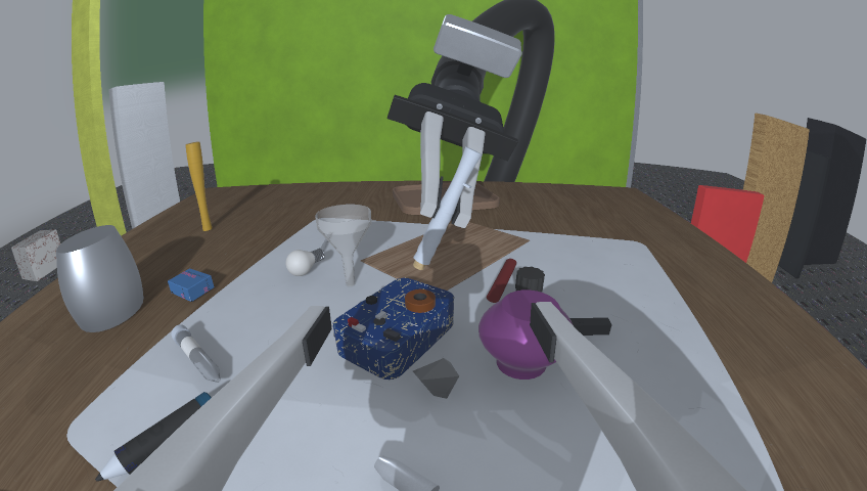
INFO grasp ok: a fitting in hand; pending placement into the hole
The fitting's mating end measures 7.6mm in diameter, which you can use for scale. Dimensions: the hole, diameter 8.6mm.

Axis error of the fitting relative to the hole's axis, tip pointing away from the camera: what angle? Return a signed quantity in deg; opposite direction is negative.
-1.7

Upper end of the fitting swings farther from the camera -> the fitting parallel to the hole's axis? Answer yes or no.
No

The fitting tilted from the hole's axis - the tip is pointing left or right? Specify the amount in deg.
Left, 24.4°

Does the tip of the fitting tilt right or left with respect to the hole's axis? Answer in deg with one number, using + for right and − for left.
-24.4

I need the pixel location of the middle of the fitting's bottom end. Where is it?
(418, 267)

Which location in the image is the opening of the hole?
(420, 296)

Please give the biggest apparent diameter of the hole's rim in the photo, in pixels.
13 px

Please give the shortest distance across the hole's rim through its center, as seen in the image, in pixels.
7 px

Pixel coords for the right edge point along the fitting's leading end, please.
(423, 269)

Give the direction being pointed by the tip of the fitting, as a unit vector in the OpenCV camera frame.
[-0.41, 0.85, 0.33]

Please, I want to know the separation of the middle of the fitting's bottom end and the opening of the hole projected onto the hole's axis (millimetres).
23.5 mm

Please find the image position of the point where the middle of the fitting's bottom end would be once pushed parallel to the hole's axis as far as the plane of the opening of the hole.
(419, 298)

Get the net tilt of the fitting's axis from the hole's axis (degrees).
24.5°
